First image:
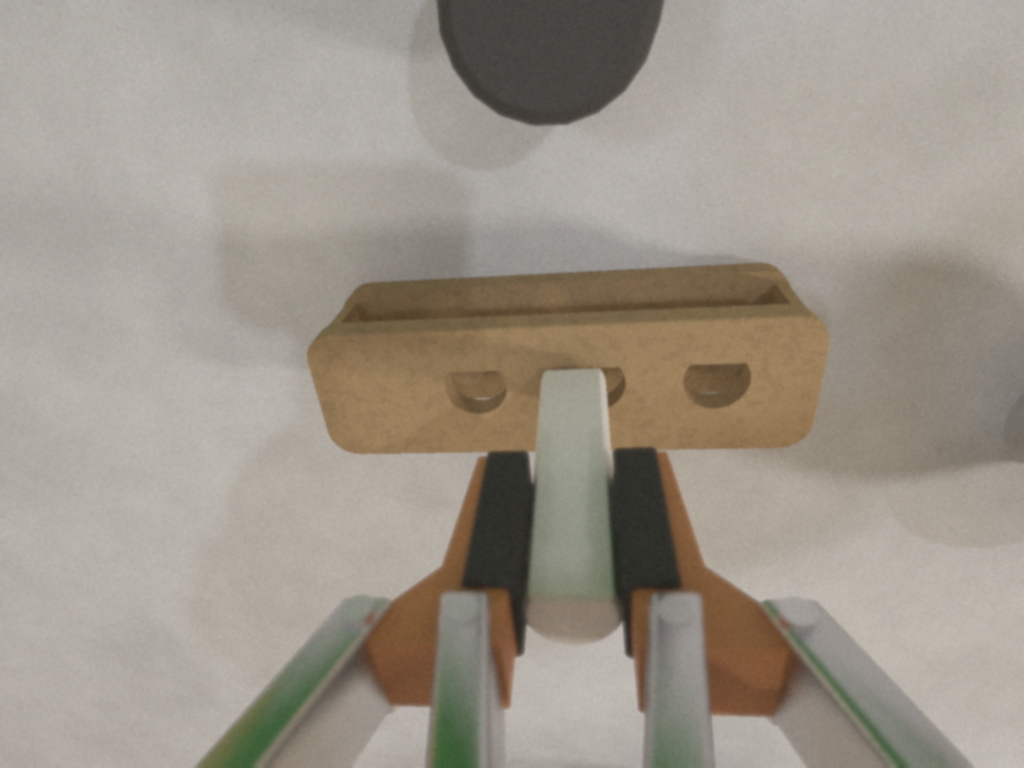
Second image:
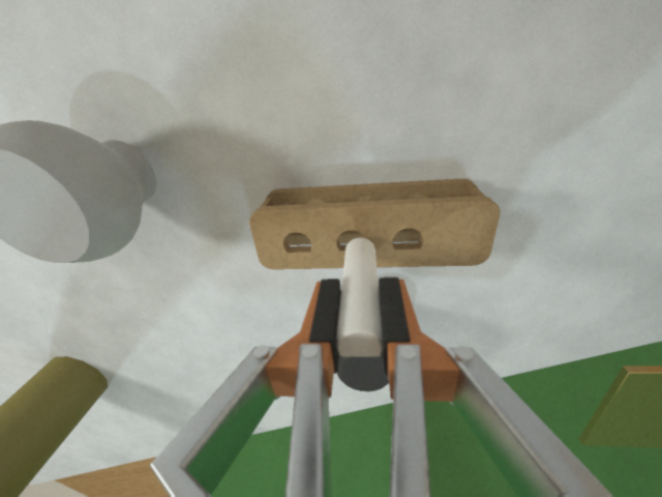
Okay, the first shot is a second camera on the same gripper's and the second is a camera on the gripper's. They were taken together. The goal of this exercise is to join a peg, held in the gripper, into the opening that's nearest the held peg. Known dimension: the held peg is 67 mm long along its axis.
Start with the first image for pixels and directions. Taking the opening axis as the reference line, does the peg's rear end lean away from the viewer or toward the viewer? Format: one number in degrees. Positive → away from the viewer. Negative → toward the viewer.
+2.1
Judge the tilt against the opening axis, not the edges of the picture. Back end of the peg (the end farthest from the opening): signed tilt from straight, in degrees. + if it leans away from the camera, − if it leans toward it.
2.1°
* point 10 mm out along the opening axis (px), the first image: [594, 405]
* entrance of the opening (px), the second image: [351, 243]
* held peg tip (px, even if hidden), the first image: [573, 383]
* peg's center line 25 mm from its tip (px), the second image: [360, 276]
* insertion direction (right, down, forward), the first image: [0.09, -0.51, 0.85]
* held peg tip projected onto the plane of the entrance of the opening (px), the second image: [360, 247]
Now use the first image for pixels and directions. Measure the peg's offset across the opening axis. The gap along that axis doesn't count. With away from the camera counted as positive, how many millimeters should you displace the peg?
2.4 mm
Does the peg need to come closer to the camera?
No.
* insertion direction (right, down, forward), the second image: [0.09, -0.51, 0.85]
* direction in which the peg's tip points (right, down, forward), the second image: [0.10, -0.48, 0.87]
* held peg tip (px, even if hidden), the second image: [360, 250]
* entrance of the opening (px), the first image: [593, 384]
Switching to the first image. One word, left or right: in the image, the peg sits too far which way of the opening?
left
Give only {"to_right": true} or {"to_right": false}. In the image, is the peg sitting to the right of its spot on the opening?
{"to_right": false}
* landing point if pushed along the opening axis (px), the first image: [573, 376]
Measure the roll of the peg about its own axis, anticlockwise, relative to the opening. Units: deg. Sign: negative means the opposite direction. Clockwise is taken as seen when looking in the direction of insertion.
+0.9
